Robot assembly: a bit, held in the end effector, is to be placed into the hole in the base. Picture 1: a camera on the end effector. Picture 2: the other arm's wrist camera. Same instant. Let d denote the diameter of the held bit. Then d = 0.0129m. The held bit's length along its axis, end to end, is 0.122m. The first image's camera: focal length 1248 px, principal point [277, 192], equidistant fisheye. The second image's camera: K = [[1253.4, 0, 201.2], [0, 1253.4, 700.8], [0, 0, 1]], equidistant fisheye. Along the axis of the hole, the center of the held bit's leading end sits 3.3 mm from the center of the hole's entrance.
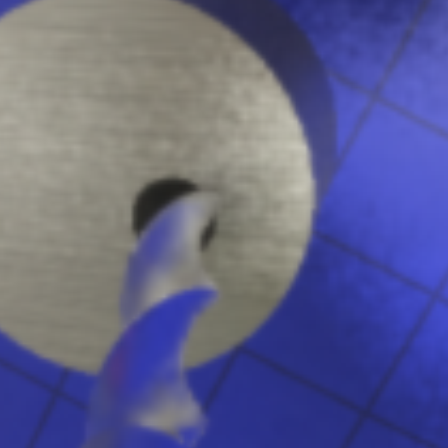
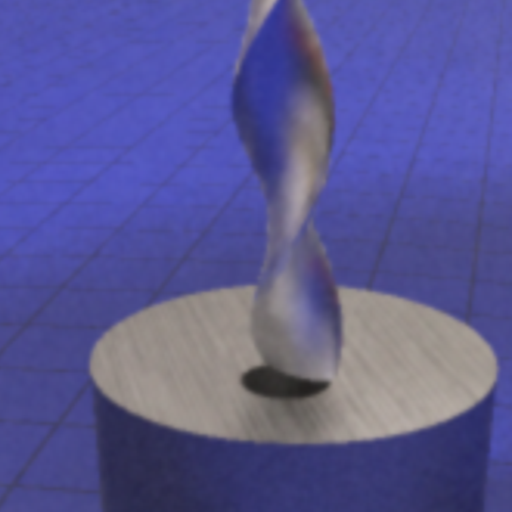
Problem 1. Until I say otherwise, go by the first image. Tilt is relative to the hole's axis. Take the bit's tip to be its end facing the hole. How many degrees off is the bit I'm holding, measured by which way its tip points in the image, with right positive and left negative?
-8°

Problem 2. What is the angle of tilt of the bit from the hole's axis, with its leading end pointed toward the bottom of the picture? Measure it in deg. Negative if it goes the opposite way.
-5

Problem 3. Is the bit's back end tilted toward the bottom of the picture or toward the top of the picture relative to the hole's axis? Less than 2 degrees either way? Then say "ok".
down

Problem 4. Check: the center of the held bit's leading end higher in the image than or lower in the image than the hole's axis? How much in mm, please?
higher, 1.2 mm
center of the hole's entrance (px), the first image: [173, 219]
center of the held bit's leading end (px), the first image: [183, 218]
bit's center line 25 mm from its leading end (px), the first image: [170, 291]
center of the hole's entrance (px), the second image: [285, 380]
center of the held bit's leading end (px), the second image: [298, 364]
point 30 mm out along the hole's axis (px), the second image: [285, 178]
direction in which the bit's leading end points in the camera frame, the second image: [0.09, 0.67, 0.73]
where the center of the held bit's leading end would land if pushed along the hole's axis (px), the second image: [298, 385]
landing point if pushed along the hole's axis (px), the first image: [188, 212]

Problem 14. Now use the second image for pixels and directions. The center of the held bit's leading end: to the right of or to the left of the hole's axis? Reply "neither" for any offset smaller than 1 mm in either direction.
right
